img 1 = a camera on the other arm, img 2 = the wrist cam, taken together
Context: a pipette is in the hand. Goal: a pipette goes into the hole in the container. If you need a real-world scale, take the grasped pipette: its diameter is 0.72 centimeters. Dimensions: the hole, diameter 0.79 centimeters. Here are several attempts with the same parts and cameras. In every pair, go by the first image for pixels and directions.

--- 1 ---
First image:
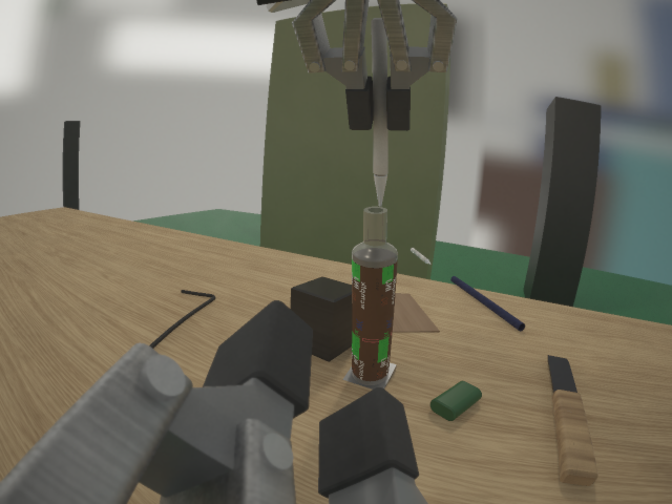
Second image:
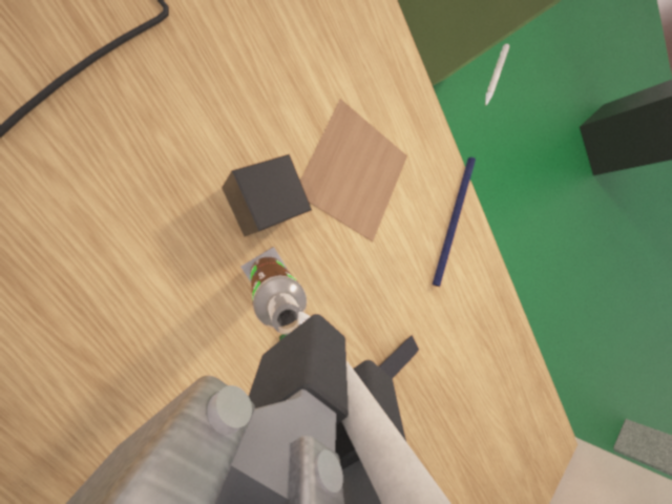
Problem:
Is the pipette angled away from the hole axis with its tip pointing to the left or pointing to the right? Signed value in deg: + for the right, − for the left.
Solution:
0
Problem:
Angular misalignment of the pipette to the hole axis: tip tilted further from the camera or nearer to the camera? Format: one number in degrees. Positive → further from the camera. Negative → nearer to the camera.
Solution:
0
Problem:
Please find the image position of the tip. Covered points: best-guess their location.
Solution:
(380, 205)
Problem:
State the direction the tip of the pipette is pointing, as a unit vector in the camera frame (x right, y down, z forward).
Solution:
[0.03, 0.90, 0.43]

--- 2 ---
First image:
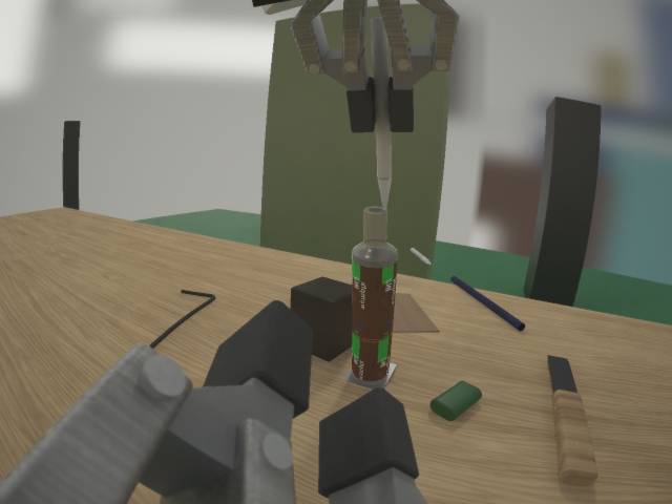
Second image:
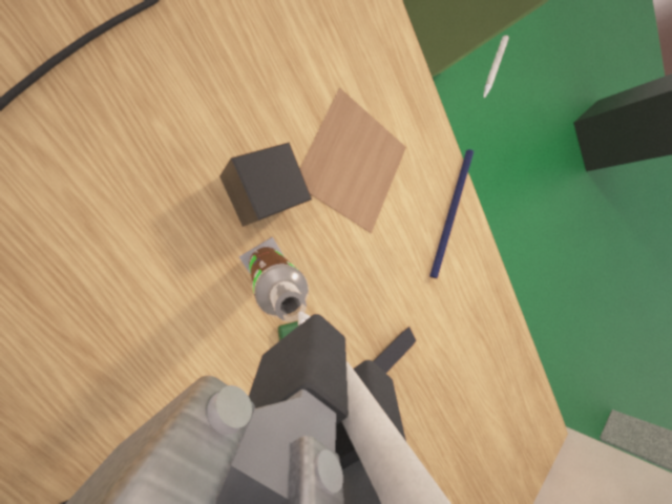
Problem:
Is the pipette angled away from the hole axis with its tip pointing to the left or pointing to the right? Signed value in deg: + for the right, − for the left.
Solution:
2
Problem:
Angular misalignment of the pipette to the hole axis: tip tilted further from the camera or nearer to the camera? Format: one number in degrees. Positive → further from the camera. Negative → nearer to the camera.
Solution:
0
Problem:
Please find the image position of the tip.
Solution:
(384, 209)
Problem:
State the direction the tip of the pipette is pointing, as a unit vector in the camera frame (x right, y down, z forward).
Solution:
[0.06, 0.90, 0.43]

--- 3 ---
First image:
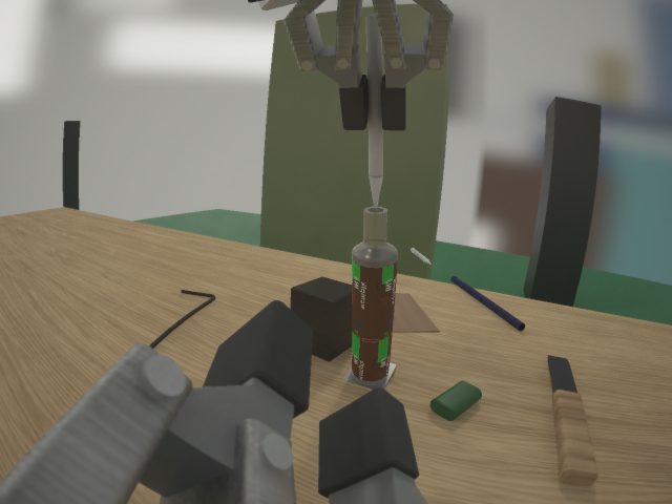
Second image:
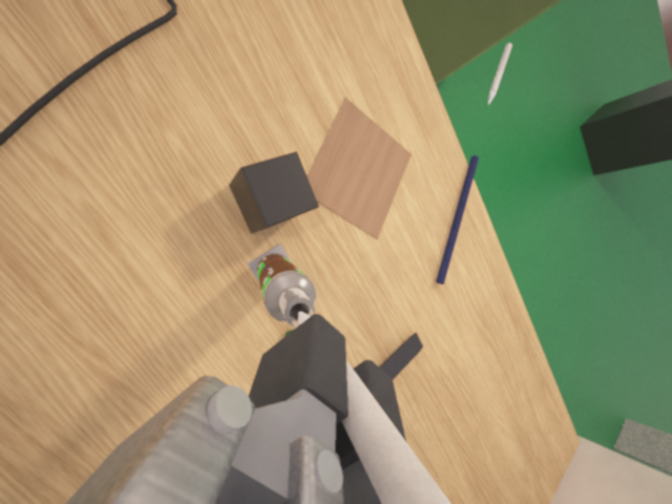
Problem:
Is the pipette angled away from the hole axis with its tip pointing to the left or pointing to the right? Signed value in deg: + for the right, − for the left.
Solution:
0
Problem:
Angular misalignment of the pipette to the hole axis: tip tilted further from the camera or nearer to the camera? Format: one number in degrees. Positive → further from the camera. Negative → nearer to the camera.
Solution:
0
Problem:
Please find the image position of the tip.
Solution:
(375, 207)
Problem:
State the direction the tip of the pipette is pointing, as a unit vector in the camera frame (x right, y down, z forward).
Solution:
[0.03, 0.90, 0.43]
